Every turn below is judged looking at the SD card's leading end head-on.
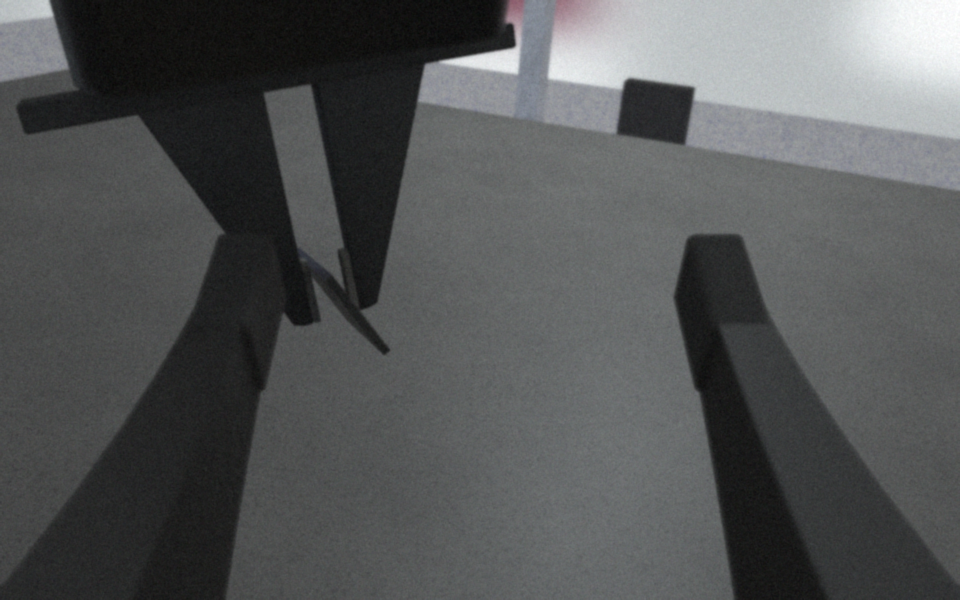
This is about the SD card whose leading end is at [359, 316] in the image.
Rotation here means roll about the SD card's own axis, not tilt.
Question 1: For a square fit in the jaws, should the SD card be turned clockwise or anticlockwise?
clockwise
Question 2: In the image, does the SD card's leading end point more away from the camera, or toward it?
toward
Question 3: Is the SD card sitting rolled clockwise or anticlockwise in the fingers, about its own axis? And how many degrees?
anticlockwise, 25°
